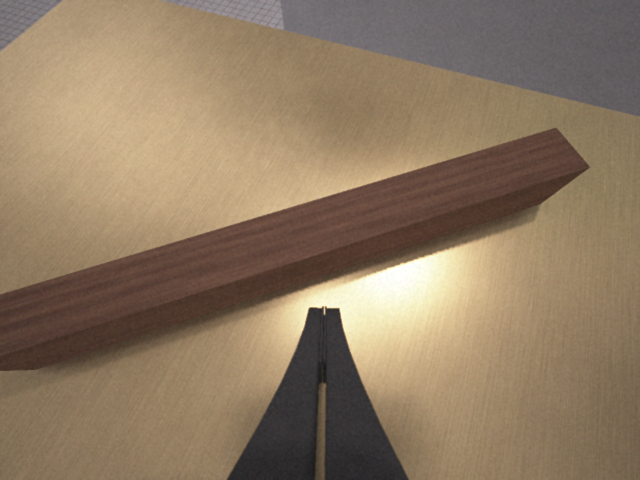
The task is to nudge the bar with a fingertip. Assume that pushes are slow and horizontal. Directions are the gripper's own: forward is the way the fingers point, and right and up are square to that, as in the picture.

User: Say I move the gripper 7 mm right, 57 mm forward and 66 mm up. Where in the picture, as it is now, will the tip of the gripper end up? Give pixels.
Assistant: [340, 142]

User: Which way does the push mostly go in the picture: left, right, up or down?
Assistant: up

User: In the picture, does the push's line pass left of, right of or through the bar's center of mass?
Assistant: Right of it

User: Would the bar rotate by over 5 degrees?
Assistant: Yes

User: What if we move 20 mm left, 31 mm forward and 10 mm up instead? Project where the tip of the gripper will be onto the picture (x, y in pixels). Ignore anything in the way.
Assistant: [284, 262]

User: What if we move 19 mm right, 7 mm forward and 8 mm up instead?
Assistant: [371, 289]

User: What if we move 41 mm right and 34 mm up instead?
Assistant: [438, 233]

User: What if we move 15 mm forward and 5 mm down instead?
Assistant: [324, 306]
